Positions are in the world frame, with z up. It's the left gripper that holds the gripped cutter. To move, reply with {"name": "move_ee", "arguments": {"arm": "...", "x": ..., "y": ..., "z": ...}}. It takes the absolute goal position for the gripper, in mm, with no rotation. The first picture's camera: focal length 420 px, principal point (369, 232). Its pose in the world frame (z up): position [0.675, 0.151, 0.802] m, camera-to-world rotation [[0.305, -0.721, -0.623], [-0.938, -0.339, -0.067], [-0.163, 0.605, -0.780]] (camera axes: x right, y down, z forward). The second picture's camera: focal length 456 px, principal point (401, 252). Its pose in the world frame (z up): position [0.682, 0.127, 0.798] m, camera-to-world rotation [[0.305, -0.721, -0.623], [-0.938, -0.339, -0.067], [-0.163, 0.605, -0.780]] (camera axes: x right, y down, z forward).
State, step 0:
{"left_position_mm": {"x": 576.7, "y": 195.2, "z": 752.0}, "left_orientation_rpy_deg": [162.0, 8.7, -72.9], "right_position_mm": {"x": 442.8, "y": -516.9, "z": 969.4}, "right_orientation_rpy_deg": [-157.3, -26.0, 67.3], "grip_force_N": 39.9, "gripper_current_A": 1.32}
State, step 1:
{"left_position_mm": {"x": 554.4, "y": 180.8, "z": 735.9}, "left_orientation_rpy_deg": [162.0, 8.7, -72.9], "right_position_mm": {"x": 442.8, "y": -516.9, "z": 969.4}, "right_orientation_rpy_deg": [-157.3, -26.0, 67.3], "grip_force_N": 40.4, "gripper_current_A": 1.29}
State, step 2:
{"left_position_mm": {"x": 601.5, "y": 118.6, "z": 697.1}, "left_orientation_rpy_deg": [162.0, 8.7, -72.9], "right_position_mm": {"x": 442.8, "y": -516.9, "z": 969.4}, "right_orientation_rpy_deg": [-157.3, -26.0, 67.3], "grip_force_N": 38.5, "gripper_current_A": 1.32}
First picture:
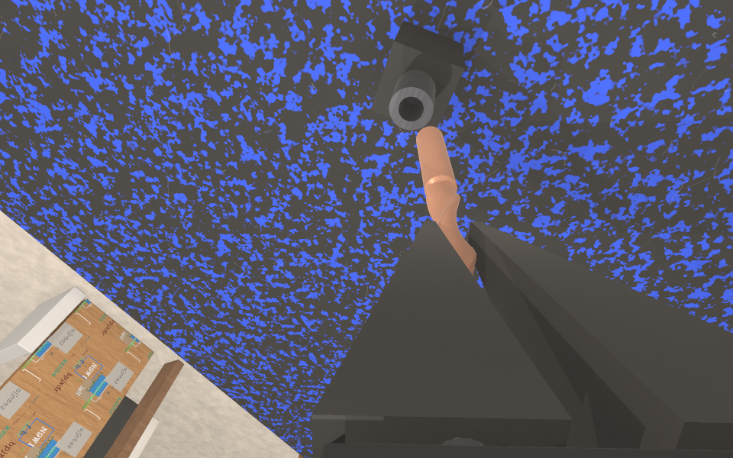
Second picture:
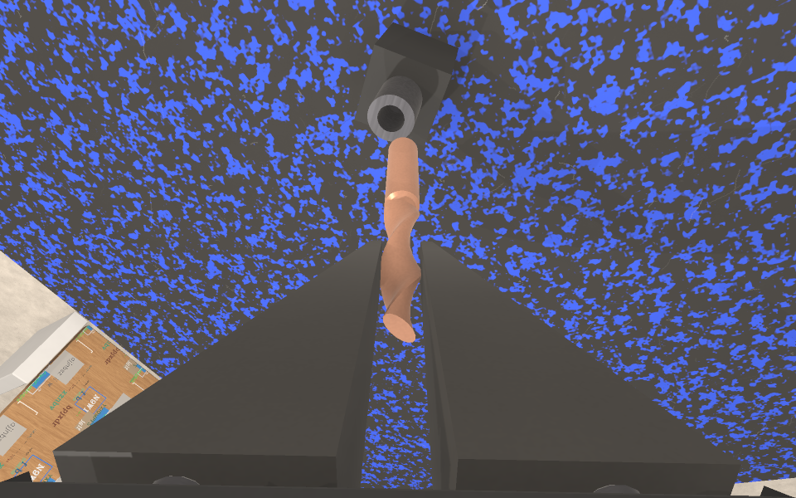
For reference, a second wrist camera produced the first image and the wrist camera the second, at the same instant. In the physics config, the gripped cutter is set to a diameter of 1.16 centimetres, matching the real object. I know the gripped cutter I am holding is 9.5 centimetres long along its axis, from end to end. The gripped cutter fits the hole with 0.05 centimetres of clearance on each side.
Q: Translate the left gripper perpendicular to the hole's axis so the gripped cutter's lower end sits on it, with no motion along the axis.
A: {"name": "move_ee", "arguments": {"arm": "left", "x": 598.6, "y": 128.7, "z": 697.1}}

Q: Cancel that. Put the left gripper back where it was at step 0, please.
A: {"name": "move_ee", "arguments": {"arm": "left", "x": 576.7, "y": 195.2, "z": 752.0}}

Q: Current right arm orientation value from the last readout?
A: [-157.3, -26.0, 67.3]
